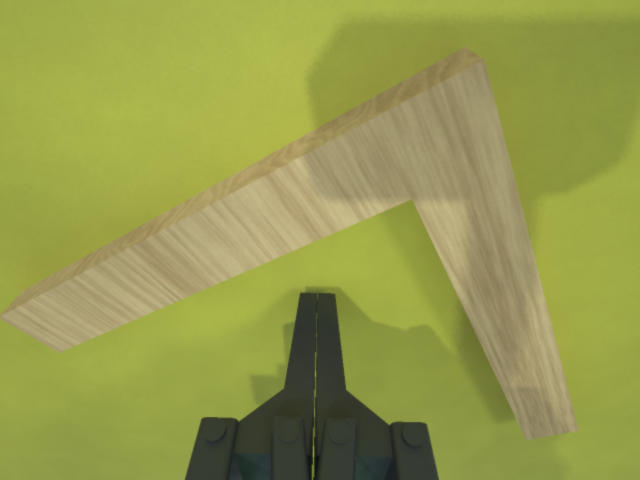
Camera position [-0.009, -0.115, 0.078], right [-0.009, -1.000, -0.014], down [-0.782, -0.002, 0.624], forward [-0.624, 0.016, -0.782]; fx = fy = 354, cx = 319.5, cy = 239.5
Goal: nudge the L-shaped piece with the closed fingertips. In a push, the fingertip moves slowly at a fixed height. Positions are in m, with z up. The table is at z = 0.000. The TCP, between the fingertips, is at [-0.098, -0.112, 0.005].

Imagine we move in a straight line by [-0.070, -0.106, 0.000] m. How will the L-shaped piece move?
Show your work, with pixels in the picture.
The push goes from [316, 316] to [561, 421].
In the picture, it goes mostly right.
The center of mass is at [377, 292].
The push's line passes below the center of mass.
Pushing right, below the center of mass, turns it counterclockwise.
Answer: It slides, and turns counterclockwise by about 10° (seen from above).
